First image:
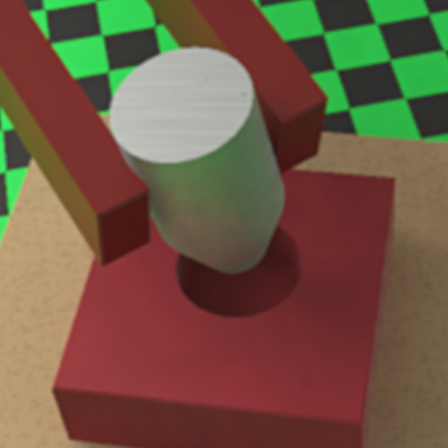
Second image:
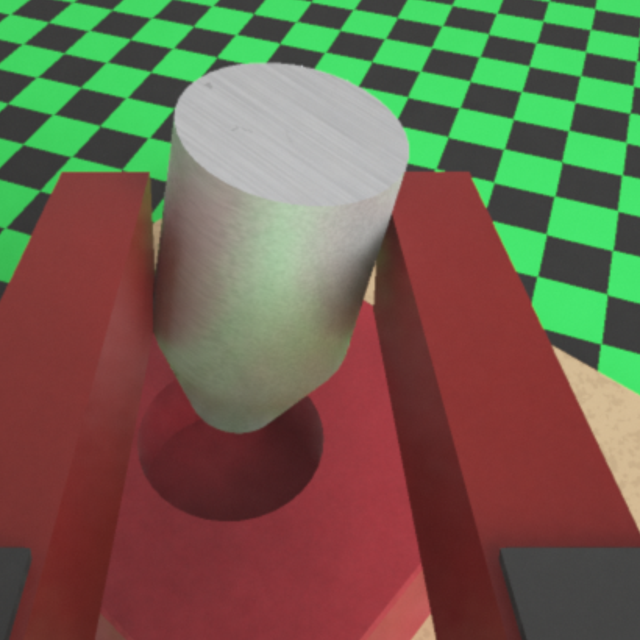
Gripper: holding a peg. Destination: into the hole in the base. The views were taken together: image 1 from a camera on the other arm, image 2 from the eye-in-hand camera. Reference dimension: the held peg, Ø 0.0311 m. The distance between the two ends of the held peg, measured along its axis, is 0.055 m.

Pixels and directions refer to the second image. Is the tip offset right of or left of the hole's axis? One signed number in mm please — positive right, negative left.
0.9
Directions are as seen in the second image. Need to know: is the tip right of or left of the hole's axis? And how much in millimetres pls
0.9 mm right
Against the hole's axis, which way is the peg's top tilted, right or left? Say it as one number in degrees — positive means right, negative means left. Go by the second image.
9
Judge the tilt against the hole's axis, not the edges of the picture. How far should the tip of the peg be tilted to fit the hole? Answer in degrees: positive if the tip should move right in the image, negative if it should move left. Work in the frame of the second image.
+9°
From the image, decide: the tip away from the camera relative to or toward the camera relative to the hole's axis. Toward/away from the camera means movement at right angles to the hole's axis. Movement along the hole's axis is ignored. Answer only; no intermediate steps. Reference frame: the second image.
away
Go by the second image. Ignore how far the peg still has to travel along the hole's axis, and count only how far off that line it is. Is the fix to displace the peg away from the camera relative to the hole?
No
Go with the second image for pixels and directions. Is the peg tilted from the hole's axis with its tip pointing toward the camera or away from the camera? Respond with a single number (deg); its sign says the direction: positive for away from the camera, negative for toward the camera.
1
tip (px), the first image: [235, 246]
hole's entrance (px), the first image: [239, 265]
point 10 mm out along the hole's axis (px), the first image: [236, 240]
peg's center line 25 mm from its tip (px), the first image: [213, 187]
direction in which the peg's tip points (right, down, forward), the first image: [0.19, 0.57, 0.80]
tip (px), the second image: [234, 393]
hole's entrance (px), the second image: [230, 435]
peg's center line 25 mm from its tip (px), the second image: [257, 289]
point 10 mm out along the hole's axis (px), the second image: [229, 398]
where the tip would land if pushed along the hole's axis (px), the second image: [235, 429]
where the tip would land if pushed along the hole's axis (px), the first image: [238, 270]
